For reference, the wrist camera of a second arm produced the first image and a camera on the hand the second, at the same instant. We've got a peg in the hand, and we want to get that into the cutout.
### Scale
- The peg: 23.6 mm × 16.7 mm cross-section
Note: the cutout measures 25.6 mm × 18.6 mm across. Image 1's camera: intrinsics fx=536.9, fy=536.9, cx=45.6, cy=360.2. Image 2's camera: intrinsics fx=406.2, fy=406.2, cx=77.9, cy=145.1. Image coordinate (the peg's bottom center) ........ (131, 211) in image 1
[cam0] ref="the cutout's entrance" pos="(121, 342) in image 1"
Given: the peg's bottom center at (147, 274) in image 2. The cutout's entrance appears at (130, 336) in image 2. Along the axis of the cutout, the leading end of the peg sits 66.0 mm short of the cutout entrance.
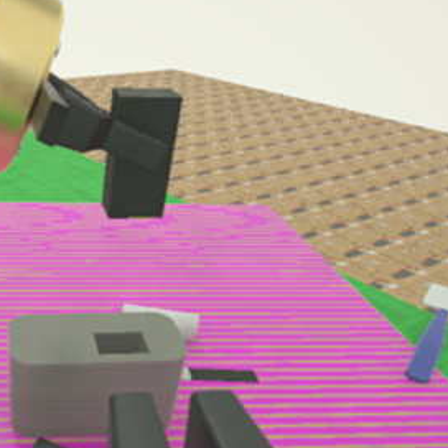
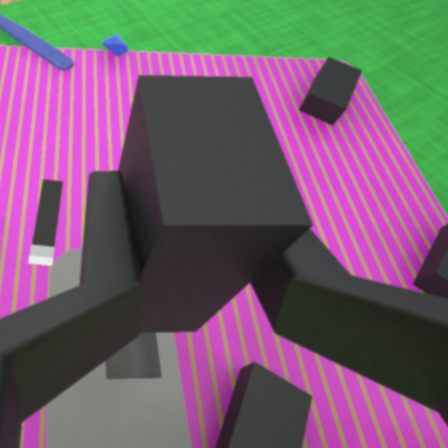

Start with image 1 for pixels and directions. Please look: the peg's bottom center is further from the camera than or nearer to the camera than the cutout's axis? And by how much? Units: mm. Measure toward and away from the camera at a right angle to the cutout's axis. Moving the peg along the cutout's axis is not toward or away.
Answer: further, 5.4 mm
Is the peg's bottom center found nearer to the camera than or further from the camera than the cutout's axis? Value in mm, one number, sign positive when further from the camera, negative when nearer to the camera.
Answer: 5.4
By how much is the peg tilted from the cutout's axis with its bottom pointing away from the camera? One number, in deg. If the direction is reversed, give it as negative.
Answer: 0
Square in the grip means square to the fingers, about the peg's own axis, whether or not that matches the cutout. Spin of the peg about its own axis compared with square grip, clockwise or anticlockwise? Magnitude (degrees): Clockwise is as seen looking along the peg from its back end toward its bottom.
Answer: 0°
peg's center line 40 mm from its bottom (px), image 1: (144, 112)
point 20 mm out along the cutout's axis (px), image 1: (125, 308)
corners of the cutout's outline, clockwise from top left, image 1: (92, 333), (141, 331), (150, 353), (98, 354)
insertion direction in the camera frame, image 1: [-0.03, 0.80, 0.60]
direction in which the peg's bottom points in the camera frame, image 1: [-0.03, 0.80, 0.60]
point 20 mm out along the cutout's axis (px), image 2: (139, 321)
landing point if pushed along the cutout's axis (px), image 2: (113, 343)
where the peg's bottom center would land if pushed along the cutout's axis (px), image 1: (114, 336)
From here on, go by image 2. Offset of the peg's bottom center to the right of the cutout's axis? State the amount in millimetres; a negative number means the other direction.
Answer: -6.1
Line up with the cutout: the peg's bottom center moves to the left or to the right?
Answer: right
